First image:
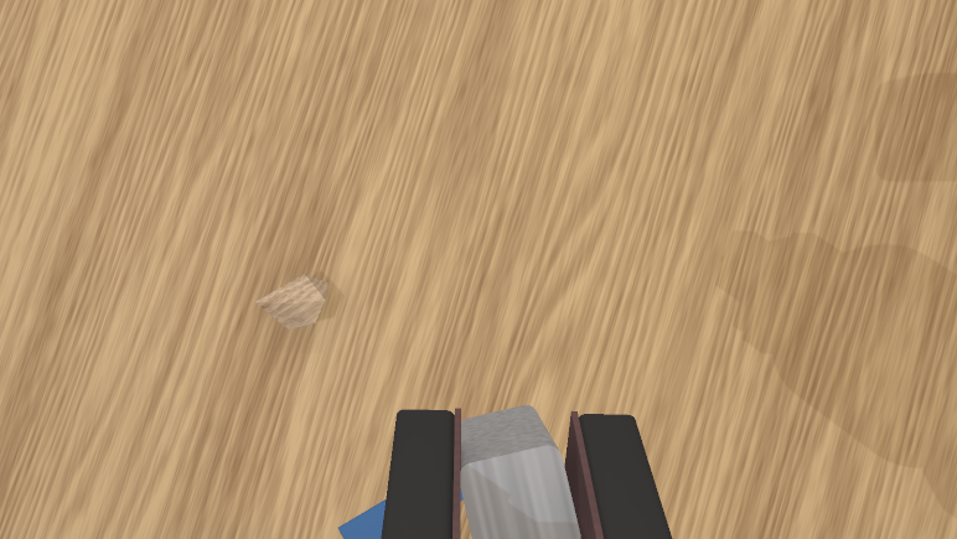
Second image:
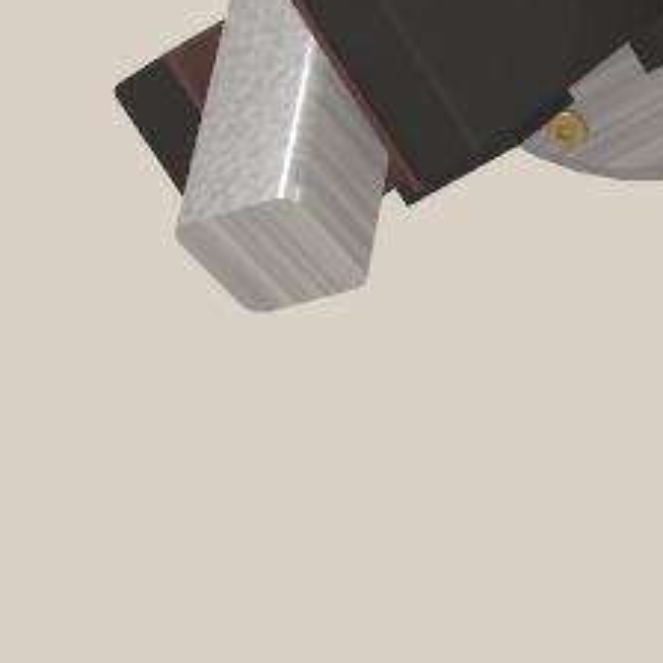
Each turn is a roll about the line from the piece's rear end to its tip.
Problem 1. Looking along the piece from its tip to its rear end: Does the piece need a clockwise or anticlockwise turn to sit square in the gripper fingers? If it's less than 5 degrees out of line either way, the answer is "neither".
Anticlockwise
